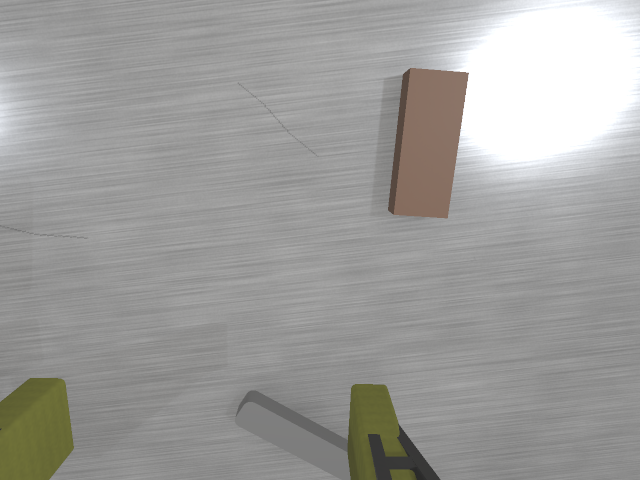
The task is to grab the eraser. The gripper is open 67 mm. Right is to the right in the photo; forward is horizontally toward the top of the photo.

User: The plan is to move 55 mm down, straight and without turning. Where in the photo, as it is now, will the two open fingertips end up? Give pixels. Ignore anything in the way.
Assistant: (160, 316) and (335, 321)

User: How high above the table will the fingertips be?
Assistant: 24 mm

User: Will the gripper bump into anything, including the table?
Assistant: No

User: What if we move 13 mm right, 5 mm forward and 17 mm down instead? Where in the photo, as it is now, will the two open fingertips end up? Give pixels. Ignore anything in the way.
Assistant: (152, 357) and (388, 362)

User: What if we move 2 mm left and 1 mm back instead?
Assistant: (62, 419) and (339, 424)

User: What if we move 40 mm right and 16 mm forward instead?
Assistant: (232, 354) and (516, 360)

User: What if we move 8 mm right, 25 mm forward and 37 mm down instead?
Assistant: (155, 268) and (365, 274)

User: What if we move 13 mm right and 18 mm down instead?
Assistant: (154, 371) and (385, 376)

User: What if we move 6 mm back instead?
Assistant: (74, 434) and (348, 438)
